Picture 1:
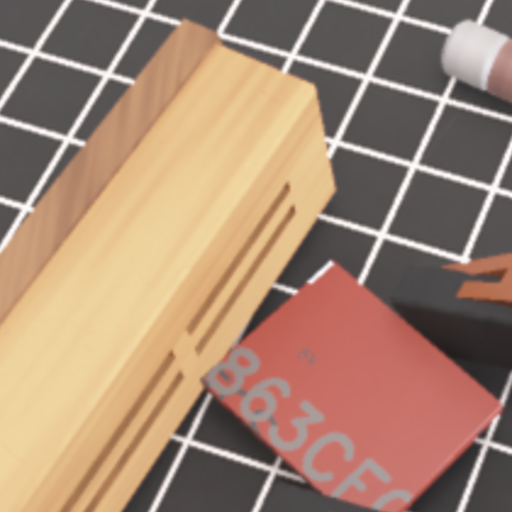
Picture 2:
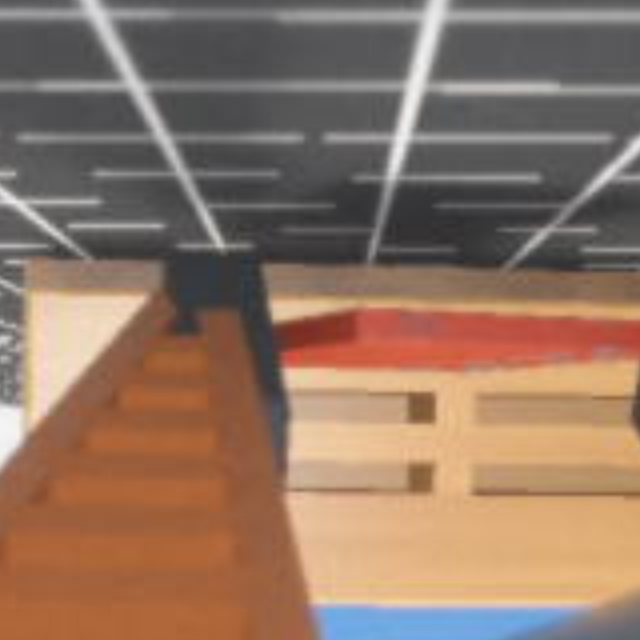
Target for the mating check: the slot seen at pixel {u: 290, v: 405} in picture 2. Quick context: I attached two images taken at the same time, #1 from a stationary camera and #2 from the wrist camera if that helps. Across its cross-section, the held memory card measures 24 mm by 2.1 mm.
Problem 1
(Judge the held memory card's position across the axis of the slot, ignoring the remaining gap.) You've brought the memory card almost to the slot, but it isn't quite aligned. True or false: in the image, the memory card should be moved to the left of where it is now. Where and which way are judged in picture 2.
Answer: True

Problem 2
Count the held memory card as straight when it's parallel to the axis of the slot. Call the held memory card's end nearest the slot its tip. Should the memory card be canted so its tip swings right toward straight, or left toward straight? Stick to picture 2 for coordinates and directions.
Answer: Right

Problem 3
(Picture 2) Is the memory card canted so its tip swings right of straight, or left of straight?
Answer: Left

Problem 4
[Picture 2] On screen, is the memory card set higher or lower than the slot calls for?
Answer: higher

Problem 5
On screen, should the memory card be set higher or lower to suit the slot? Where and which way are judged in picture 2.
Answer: lower
